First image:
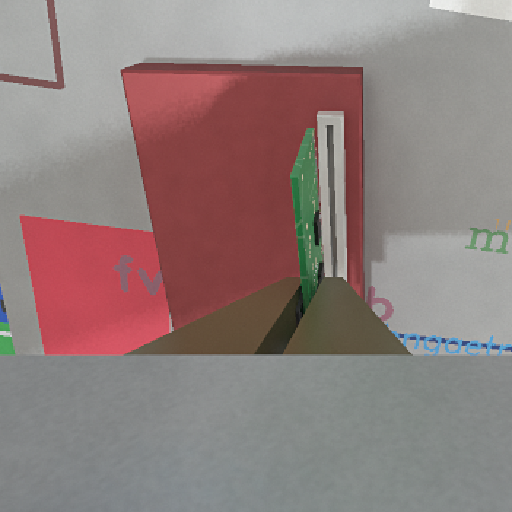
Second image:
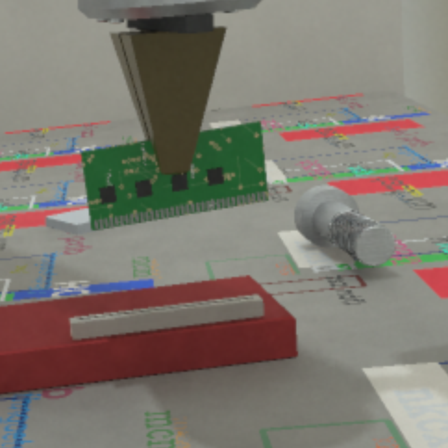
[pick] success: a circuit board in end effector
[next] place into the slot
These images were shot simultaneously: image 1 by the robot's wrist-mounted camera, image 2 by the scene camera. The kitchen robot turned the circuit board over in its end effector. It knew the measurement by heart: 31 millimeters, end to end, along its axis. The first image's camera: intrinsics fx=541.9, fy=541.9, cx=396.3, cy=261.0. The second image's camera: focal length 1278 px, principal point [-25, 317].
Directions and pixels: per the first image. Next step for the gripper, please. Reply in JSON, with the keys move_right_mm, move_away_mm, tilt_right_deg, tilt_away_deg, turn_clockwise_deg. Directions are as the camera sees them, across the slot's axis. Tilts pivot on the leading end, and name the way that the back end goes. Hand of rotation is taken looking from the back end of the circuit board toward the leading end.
{"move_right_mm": 2.0, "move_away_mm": 8.5, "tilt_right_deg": -2, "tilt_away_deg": -2, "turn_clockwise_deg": 1}
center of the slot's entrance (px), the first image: [333, 230]
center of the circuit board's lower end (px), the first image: [320, 256]
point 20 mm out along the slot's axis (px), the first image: [327, 257]
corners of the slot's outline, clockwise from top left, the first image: [326, 128], [333, 128], [339, 315], [333, 315]
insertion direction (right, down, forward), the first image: [-0.02, -0.46, 0.89]
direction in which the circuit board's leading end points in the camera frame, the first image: [-0.04, -0.50, 0.86]
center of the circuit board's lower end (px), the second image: [180, 215]
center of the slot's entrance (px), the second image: [165, 308]
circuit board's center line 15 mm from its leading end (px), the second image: [175, 177]
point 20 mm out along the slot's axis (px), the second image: [161, 259]
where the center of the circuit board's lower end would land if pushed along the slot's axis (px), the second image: [187, 305]
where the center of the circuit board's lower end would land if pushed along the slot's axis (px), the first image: [332, 205]
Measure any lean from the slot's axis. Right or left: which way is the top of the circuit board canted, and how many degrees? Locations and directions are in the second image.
Left, 2 degrees
